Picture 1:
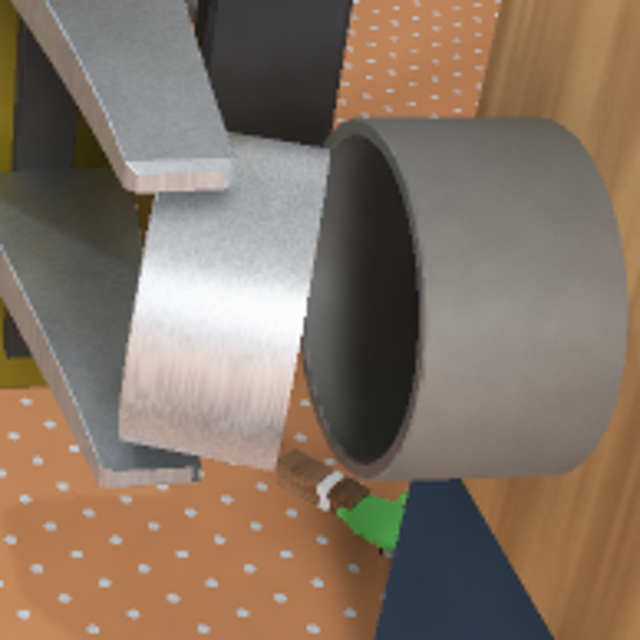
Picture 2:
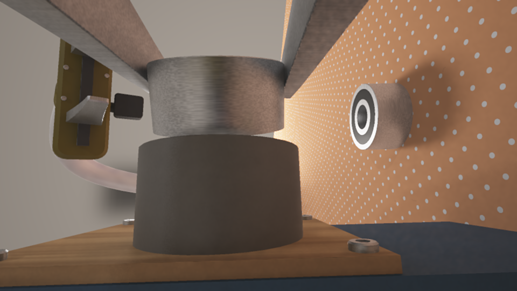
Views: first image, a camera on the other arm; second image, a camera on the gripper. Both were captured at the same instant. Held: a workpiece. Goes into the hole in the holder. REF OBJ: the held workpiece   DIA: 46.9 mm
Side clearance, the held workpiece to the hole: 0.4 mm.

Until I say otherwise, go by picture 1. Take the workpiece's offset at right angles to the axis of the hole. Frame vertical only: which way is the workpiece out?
Toward the bottom
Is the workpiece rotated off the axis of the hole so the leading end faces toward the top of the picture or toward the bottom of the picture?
down
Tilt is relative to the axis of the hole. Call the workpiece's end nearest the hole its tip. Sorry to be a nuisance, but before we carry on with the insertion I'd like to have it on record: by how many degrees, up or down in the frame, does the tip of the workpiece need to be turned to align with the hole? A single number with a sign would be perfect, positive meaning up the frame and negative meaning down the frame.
+12°
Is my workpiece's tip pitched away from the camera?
No.
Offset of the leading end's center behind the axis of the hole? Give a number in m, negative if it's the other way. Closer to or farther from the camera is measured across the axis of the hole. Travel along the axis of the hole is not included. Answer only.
-0.004
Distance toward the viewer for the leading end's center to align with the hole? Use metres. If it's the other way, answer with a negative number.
-0.004
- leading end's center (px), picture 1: (301, 309)
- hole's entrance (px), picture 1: (353, 298)
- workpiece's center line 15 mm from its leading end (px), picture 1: (197, 290)
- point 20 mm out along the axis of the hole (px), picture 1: (221, 300)
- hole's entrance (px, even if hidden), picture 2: (221, 150)
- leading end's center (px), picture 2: (221, 128)
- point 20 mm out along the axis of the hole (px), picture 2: (222, 96)
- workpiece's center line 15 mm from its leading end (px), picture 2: (219, 86)
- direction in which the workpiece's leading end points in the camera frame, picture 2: [0.02, 0.98, 0.18]
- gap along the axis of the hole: 0.009 m
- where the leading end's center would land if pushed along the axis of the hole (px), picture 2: (221, 152)
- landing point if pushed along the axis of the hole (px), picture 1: (363, 308)
